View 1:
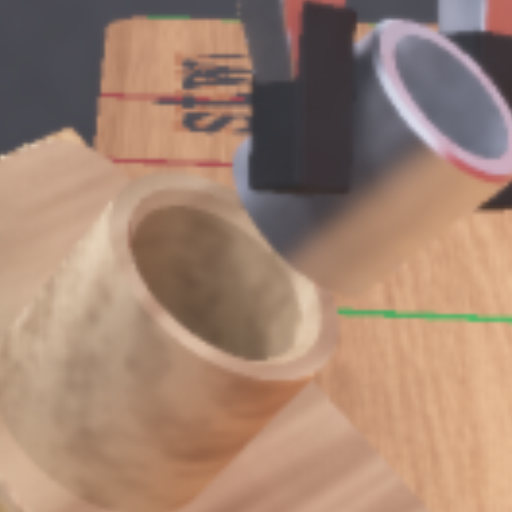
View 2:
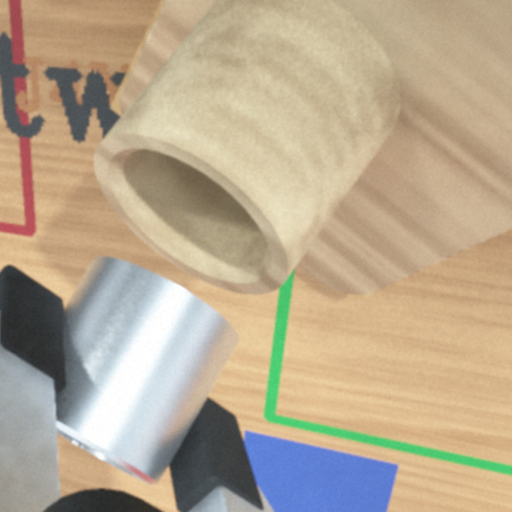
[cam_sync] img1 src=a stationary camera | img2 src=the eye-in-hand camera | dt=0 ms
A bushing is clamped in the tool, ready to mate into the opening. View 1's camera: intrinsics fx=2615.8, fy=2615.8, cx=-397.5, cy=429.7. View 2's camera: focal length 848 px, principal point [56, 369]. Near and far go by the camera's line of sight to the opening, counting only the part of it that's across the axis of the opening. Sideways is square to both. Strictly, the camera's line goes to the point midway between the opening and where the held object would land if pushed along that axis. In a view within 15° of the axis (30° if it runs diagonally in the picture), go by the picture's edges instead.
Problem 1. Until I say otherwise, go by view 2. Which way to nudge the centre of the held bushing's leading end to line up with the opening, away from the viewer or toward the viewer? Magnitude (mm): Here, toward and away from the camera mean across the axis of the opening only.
Toward, 1.9 mm
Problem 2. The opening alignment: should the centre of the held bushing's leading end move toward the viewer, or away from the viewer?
Toward
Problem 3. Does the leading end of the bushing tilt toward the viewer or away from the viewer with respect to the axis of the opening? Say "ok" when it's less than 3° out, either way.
Toward
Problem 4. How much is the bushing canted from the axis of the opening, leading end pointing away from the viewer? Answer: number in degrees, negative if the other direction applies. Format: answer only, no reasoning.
-7
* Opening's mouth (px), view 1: [224, 273]
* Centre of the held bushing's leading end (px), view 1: [306, 215]
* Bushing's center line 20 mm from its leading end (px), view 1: [432, 112]
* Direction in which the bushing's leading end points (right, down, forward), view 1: [-0.53, 0.53, 0.66]
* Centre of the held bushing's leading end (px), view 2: [164, 301]
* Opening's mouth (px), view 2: [186, 219]
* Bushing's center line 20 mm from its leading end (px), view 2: [92, 426]
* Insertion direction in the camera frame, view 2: [0.59, -0.78, 0.21]
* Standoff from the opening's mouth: 10.9 mm
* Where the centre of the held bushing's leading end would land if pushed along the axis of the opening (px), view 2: [208, 243]
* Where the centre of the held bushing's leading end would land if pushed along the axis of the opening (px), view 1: [254, 273]
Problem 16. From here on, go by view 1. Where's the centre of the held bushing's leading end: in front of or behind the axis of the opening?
Behind
